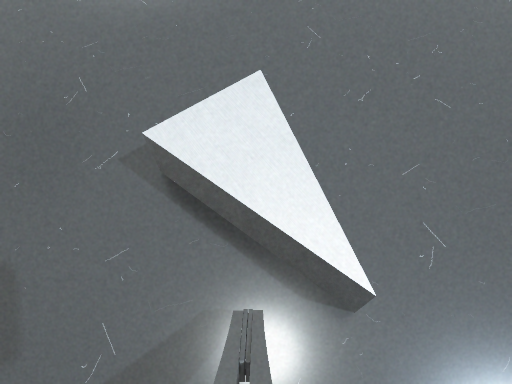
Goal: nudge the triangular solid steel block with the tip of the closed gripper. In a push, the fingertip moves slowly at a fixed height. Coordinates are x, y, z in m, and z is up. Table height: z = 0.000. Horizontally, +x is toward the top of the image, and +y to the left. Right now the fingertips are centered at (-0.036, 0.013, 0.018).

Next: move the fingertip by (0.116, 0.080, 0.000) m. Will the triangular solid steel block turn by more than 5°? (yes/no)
no

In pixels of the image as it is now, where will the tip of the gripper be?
(109, 101)
